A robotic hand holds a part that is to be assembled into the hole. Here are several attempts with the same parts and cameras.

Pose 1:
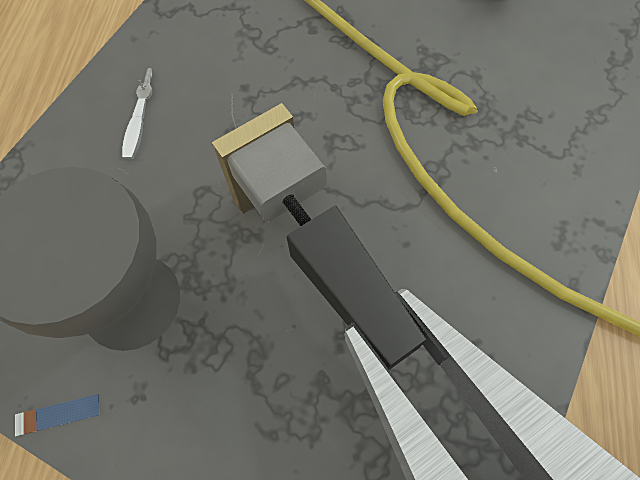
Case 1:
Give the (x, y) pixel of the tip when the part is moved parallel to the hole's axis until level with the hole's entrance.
(288, 199)
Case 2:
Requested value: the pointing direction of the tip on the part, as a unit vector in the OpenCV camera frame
[-0.57, -0.75, 0.34]

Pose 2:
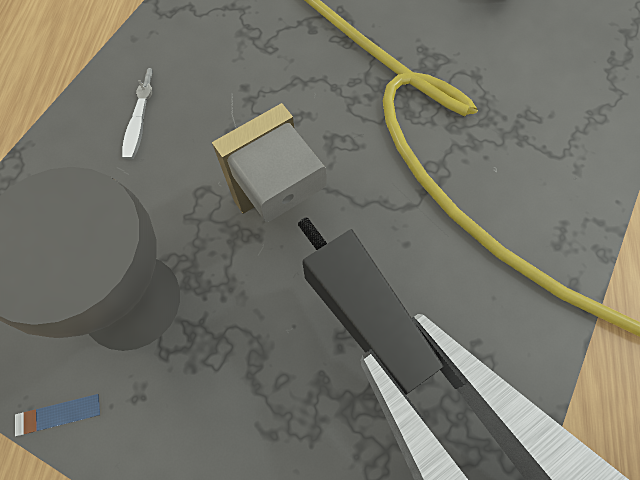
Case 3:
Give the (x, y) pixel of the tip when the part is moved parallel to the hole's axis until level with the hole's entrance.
(288, 202)
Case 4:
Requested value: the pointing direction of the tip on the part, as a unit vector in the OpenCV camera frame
[-0.56, -0.75, 0.34]

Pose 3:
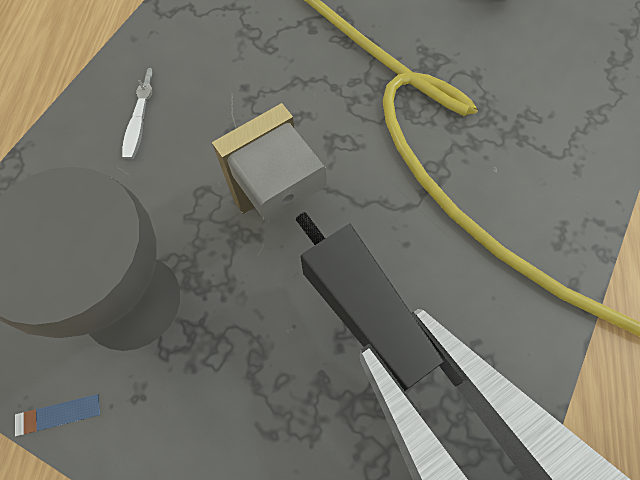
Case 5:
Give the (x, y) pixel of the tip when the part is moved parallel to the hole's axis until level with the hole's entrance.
(288, 199)
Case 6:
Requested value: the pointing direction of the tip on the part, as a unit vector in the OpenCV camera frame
[-0.57, -0.75, 0.34]

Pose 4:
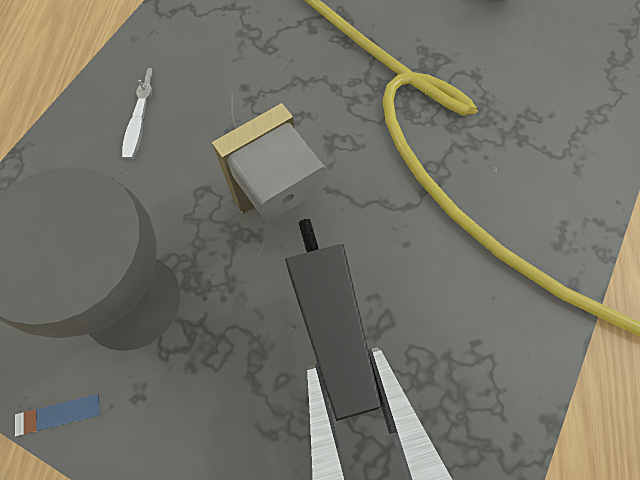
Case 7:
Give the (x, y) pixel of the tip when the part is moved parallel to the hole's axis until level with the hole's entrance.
(290, 202)
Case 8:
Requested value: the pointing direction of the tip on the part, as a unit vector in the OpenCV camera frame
[-0.26, -0.89, 0.37]

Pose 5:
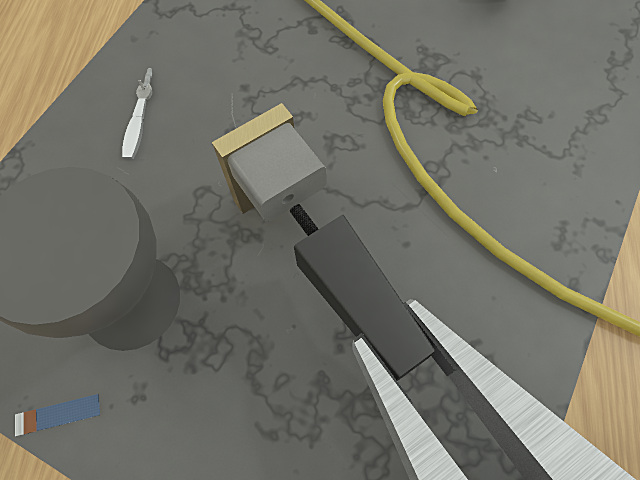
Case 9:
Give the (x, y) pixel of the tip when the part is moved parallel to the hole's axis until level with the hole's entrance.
(288, 199)
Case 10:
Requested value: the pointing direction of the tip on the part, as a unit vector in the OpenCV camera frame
[-0.57, -0.75, 0.34]

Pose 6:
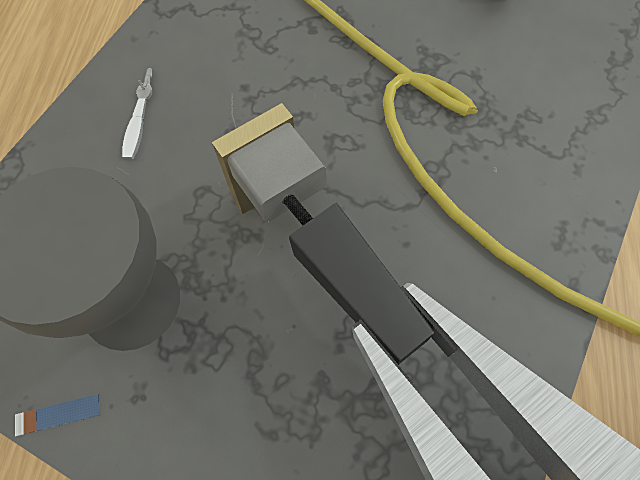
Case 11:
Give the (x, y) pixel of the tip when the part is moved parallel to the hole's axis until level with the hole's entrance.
(287, 197)
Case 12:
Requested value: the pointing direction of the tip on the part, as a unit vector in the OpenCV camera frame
[-0.61, -0.73, 0.32]

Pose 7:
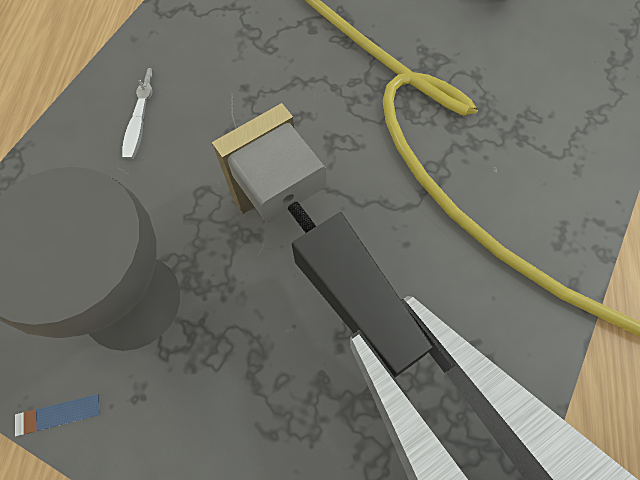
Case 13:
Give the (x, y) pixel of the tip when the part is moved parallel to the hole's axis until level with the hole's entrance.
(288, 199)
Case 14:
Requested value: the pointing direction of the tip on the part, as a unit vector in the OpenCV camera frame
[-0.57, -0.75, 0.34]

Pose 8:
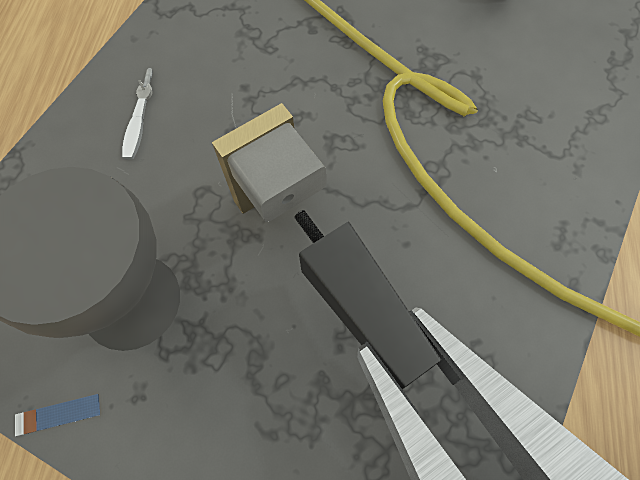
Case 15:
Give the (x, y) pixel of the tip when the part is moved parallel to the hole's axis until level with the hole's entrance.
(288, 198)
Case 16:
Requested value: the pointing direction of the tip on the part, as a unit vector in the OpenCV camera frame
[-0.56, -0.76, 0.33]
